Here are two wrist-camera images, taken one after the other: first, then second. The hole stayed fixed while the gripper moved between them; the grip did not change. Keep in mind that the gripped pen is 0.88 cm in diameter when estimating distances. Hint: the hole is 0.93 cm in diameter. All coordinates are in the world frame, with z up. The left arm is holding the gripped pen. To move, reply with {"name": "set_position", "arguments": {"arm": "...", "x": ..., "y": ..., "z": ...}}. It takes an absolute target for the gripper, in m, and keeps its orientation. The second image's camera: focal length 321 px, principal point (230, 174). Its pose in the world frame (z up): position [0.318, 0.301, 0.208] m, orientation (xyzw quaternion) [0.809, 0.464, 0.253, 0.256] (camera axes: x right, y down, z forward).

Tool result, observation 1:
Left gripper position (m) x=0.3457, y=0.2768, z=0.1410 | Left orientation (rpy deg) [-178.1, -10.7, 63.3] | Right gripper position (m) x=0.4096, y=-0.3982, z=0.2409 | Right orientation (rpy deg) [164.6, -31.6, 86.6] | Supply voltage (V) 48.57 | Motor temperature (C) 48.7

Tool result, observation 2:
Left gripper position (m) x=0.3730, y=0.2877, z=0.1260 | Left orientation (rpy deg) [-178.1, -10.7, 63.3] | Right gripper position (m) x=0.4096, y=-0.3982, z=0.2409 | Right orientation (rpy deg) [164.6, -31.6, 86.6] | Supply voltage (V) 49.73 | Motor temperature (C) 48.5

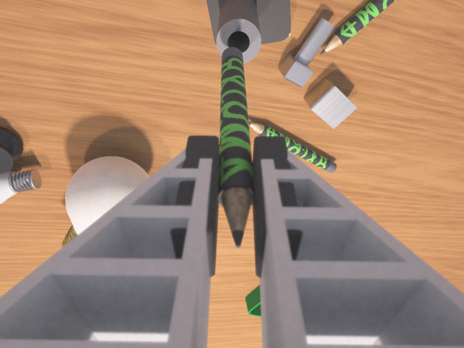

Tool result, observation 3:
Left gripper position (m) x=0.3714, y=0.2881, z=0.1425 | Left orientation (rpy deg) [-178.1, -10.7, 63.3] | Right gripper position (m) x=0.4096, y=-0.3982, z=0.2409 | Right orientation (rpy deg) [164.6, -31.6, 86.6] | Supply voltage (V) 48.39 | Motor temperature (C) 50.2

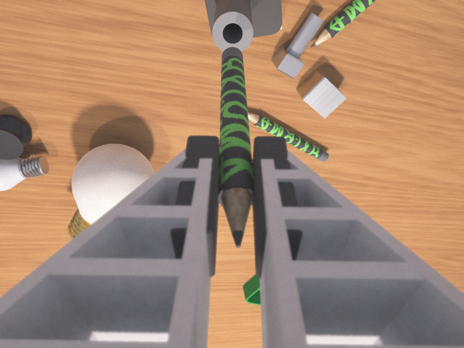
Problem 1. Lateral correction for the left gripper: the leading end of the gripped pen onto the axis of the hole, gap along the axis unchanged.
{"name": "set_position", "arguments": {"arm": "left", "x": 0.3706, "y": 0.2885, "z": 0.1425}}

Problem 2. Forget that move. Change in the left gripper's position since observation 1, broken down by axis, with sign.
x=0.0257, y=0.0113, z=0.0015

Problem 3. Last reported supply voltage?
48.39 V

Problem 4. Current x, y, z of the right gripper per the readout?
x=0.4096, y=-0.3982, z=0.2409
